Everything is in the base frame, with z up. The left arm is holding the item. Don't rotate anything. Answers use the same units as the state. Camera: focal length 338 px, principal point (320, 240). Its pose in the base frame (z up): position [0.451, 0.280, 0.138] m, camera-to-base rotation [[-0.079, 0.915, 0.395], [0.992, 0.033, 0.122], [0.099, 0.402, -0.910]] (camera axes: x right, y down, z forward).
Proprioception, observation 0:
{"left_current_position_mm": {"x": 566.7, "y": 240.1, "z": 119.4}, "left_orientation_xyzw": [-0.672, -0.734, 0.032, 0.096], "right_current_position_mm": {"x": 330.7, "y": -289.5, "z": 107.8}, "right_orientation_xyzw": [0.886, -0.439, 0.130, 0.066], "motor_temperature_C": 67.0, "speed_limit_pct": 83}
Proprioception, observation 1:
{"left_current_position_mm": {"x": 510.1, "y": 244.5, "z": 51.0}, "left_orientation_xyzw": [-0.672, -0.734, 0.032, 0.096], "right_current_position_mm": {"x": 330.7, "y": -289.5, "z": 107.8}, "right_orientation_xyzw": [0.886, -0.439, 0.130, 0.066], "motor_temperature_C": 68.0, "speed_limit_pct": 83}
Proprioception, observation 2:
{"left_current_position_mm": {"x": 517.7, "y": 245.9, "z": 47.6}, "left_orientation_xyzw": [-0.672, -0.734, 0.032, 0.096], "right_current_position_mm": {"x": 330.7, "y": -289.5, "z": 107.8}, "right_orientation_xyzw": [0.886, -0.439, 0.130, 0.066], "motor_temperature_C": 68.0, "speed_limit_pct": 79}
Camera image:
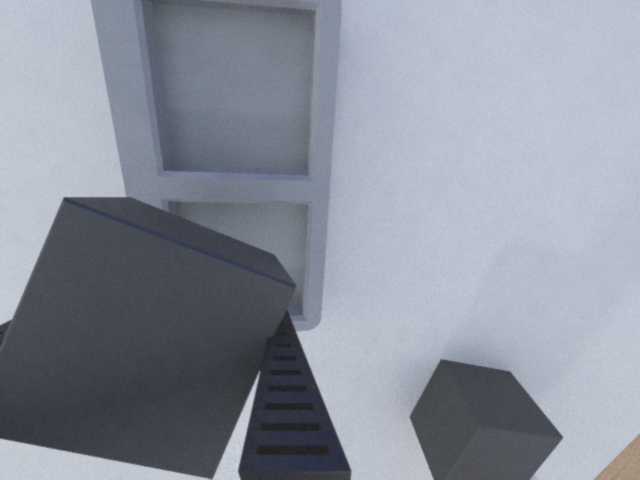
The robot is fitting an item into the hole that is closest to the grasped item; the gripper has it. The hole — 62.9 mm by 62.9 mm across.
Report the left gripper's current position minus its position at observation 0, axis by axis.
{"x": -49.0, "y": 5.8, "z": -71.8}
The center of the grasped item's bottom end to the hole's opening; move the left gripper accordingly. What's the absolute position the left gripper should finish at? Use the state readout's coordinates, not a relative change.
{"x": 522.1, "y": 266.2, "z": 15.1}
